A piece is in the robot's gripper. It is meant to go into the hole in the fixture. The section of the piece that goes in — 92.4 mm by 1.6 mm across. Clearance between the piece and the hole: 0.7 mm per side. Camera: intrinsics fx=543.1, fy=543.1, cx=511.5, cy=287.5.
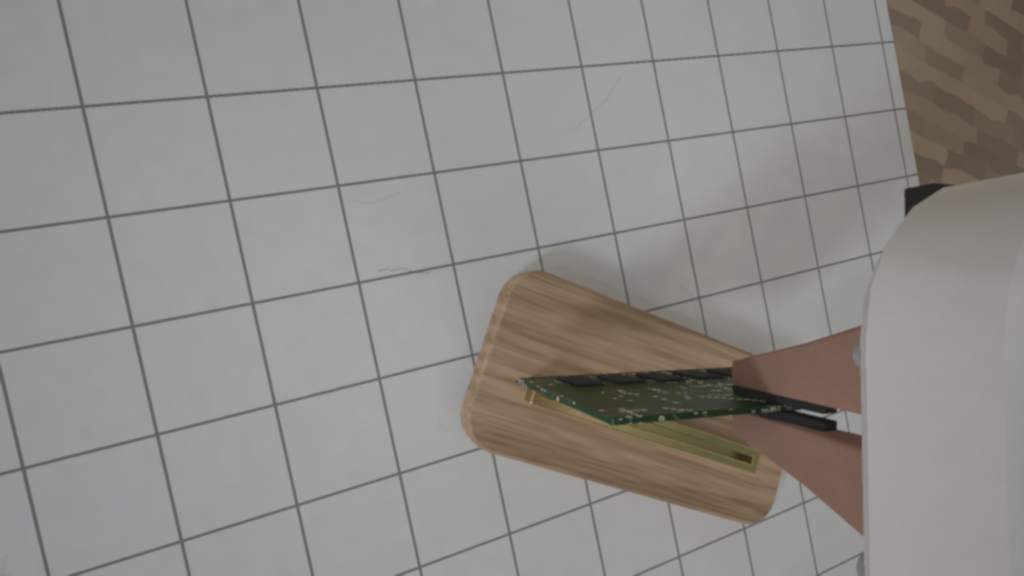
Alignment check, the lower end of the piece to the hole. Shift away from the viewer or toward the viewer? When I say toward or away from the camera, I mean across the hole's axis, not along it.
away
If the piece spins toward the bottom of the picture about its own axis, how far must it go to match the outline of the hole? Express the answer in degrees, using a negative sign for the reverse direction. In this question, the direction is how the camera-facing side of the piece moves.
-19.7
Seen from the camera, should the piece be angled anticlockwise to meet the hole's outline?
No
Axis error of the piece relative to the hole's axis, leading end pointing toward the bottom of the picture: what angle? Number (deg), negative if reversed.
-0.8
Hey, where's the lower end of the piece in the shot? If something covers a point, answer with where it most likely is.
[640, 373]
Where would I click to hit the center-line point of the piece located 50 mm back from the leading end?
[743, 397]
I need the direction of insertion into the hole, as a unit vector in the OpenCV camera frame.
[-0.32, 0.04, 0.95]
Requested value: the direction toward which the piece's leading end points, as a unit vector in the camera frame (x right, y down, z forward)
[-0.31, 0.02, 0.95]
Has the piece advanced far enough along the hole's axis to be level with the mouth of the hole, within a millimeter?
no
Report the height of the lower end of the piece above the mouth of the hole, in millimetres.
7 mm
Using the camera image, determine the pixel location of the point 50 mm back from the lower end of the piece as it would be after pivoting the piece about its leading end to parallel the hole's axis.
[743, 395]
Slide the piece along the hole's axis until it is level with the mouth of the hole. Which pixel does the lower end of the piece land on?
[630, 371]
